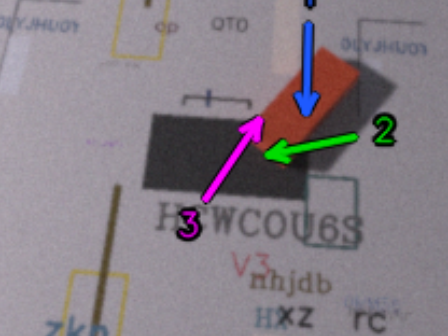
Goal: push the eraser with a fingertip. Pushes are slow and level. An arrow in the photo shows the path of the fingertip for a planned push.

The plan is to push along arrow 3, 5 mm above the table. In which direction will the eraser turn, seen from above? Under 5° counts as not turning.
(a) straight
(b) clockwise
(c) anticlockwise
b
